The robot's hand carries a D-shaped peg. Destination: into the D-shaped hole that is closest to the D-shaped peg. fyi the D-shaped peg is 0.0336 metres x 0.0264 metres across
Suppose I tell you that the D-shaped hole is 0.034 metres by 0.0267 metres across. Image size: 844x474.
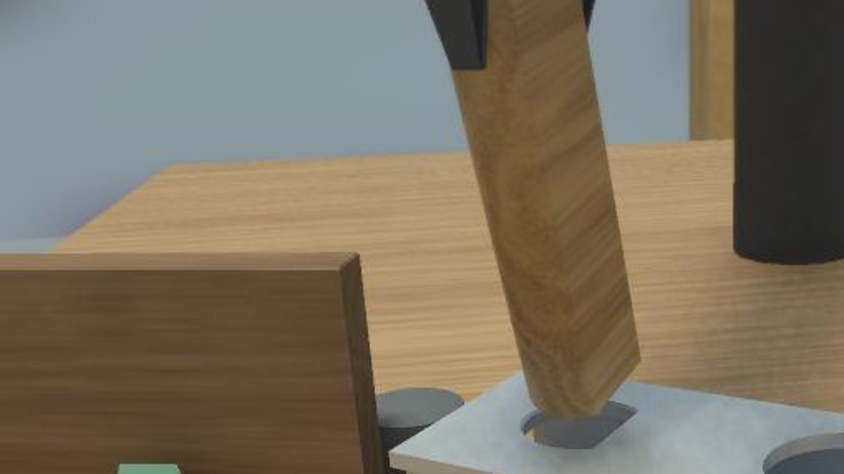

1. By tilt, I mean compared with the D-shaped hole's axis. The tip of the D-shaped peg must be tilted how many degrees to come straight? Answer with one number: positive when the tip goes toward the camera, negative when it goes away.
+13°

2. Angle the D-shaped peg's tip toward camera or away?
toward

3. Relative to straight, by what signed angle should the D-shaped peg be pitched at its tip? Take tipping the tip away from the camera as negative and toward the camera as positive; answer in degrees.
+13°

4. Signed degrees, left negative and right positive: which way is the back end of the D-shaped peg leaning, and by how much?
-8°

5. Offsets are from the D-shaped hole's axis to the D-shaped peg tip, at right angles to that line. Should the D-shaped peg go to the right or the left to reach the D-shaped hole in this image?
The left

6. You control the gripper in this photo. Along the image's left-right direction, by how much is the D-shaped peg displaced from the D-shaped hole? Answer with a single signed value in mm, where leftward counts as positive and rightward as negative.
-2.0 mm
